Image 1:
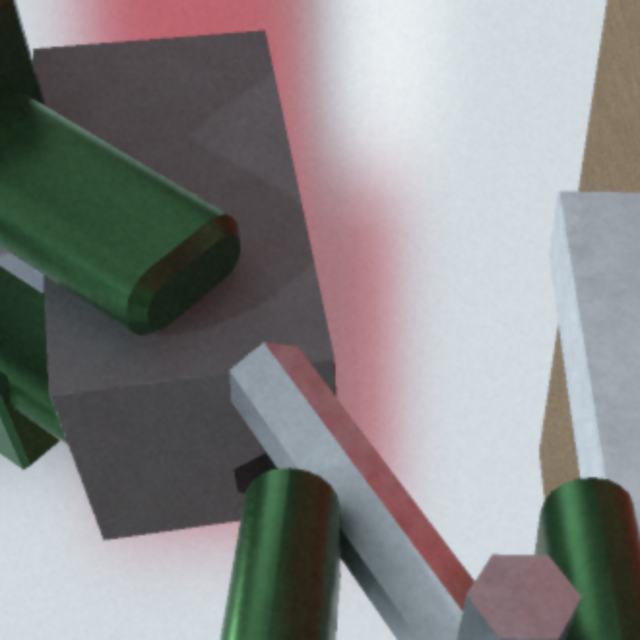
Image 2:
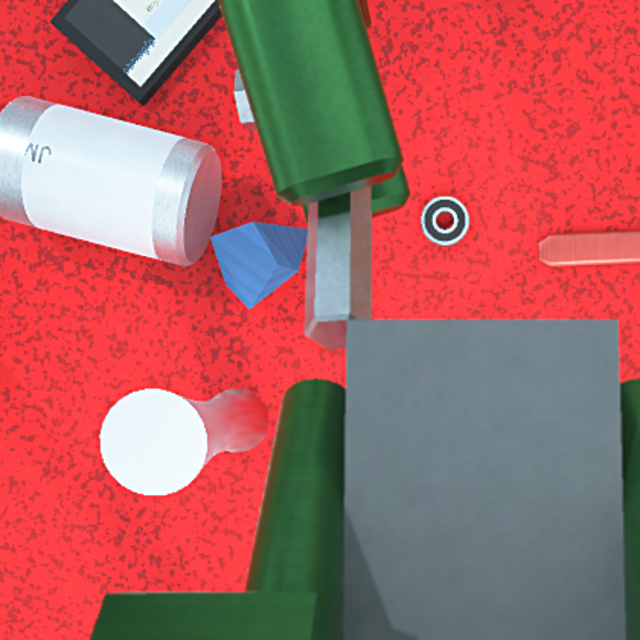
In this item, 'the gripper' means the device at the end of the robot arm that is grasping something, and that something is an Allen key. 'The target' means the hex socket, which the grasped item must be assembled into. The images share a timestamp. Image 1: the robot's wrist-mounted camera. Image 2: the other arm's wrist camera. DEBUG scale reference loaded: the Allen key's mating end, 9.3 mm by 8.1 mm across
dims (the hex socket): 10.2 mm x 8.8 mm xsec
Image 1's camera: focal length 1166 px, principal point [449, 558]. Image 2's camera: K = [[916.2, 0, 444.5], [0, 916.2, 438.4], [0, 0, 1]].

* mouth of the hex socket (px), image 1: [270, 476]
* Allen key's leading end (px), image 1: [262, 370]
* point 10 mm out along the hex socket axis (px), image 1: [281, 541]
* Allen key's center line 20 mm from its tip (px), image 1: [354, 498]
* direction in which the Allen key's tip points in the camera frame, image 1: [-0.54, -0.72, 0.44]
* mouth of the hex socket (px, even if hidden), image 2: [516, 358]
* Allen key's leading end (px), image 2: [337, 335]
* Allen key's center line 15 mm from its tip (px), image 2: [339, 246]
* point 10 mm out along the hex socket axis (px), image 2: [515, 286]
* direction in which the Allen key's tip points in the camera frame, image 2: [0.04, 0.89, -0.45]
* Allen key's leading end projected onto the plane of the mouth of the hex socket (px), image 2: [337, 359]
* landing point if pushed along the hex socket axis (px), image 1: [258, 347]

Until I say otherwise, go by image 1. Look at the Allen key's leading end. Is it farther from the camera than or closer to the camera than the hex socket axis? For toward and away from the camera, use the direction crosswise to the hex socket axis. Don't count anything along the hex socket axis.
closer

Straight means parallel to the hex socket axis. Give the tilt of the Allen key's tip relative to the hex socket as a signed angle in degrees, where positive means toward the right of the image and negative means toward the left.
-20°

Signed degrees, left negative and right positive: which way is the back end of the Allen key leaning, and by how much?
+20°

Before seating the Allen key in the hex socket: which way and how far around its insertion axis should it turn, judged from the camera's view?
counterclockwise 5°

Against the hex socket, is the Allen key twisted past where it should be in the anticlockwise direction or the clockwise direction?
clockwise

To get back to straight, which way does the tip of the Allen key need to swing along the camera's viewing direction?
Toward the camera

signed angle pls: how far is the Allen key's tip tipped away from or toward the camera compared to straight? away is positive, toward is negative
+2°
